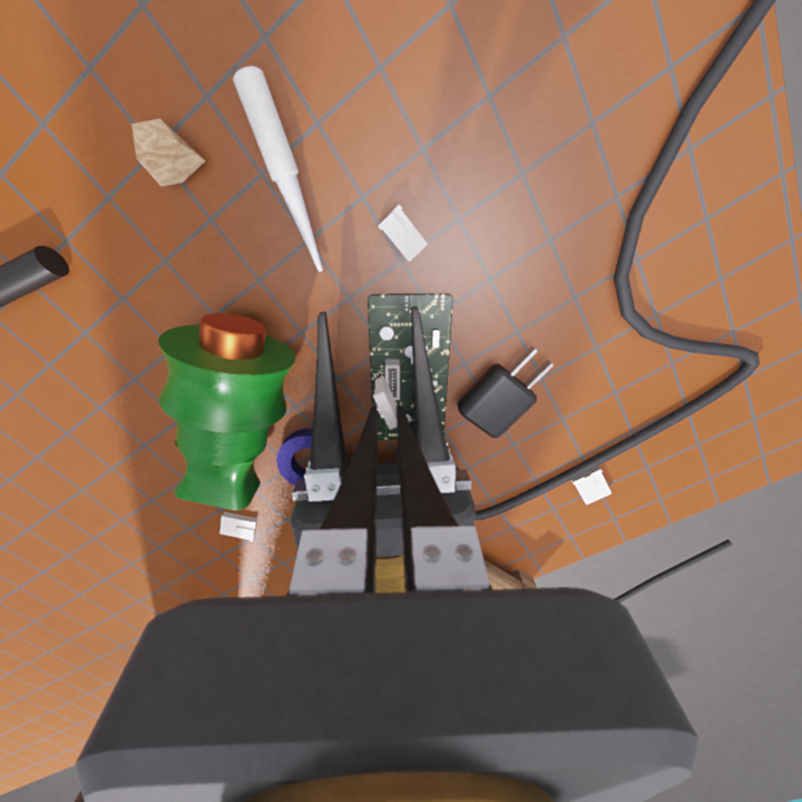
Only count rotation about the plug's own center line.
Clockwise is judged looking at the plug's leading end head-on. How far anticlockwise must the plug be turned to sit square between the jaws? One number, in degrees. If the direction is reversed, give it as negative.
22.4

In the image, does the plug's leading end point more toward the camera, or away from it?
Away

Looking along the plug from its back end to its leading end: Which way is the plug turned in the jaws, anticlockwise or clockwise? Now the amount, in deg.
22.4° anticlockwise
